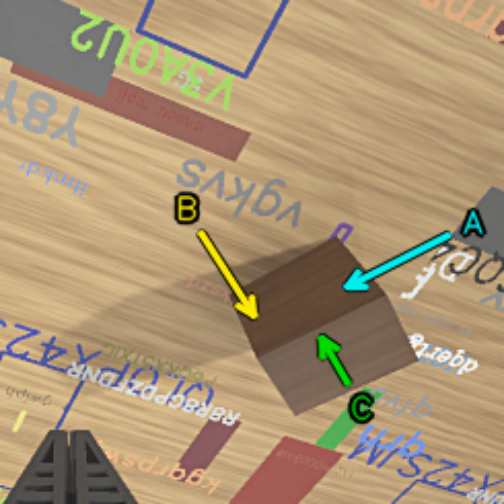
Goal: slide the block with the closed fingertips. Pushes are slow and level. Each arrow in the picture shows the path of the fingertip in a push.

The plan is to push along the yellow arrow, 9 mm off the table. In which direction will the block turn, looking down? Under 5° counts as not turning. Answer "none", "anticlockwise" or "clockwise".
anticlockwise
